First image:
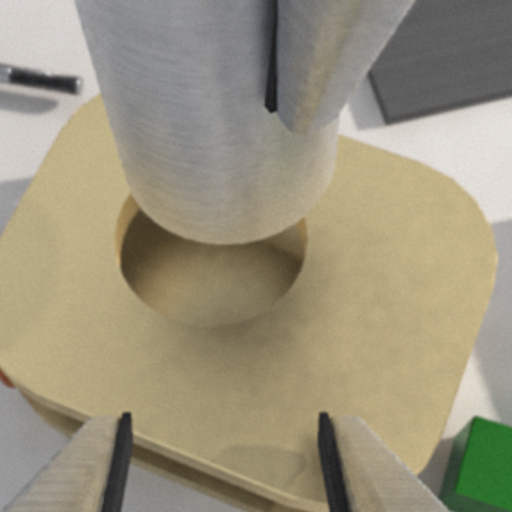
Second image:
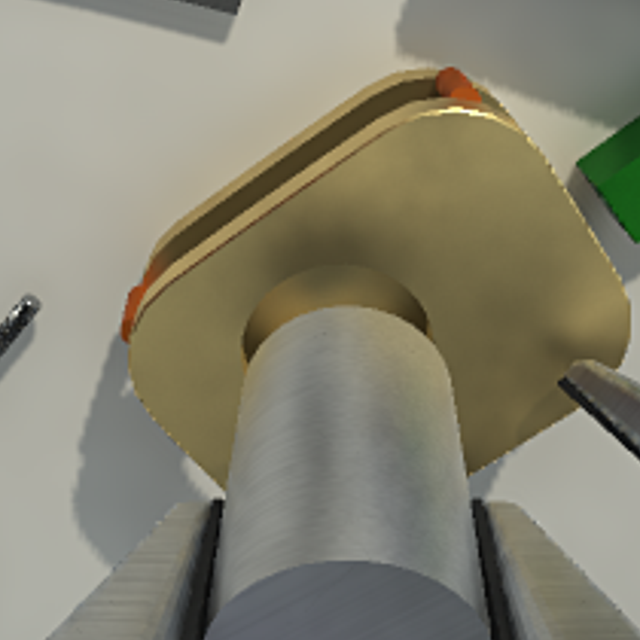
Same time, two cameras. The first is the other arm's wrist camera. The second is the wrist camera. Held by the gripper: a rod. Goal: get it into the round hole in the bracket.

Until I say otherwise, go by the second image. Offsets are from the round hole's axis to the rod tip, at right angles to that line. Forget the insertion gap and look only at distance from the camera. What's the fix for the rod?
Move it away from the camera.

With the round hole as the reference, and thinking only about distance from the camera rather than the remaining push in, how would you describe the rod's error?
Closer to the camera than the target

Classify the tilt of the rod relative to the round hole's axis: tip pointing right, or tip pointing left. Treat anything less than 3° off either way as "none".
Right

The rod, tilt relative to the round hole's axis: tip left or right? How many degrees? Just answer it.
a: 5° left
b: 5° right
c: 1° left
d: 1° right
b

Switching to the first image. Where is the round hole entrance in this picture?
(210, 236)

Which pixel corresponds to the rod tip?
(229, 151)

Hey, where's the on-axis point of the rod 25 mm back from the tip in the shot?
(215, 17)

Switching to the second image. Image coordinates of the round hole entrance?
(337, 353)

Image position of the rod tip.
(347, 400)

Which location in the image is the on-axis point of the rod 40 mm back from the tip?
(347, 590)

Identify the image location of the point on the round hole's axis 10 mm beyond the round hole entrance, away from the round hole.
(342, 384)

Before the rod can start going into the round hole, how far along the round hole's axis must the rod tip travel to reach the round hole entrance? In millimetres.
21.1 mm

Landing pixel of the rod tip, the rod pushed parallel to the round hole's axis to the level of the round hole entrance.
(336, 332)

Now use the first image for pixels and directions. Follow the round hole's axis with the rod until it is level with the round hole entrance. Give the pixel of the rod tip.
(230, 223)

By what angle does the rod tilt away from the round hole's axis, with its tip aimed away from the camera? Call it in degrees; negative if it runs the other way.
-4

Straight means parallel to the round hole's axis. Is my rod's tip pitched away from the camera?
No.
